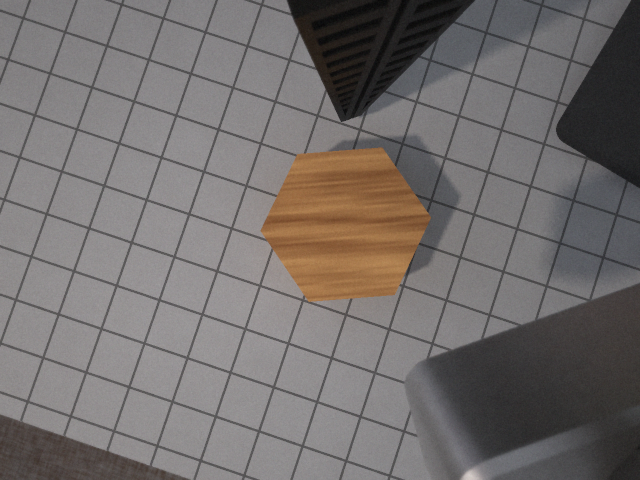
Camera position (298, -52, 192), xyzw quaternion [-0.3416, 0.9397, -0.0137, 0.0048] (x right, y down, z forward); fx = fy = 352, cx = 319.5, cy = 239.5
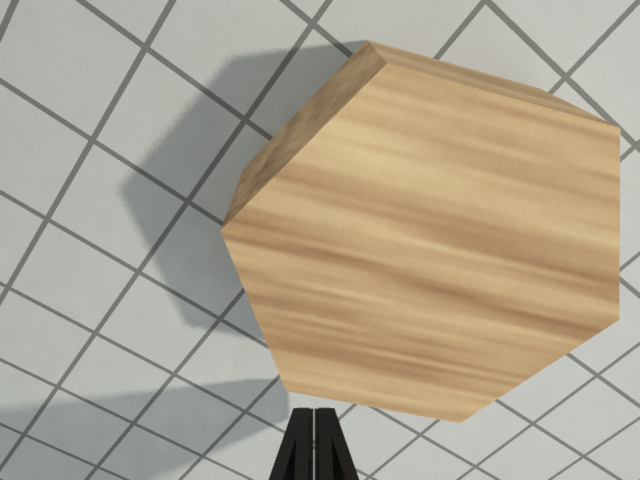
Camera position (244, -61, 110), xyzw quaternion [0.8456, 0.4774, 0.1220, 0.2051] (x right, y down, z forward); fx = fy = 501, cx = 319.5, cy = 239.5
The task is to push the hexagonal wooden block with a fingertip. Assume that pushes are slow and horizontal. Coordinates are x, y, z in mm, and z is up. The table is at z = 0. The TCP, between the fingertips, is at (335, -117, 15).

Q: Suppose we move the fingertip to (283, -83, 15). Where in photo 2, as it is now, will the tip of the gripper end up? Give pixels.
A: (320, 215)

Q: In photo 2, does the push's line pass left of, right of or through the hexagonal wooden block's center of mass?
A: Left of it

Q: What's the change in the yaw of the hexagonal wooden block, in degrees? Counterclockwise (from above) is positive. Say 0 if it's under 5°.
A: -32
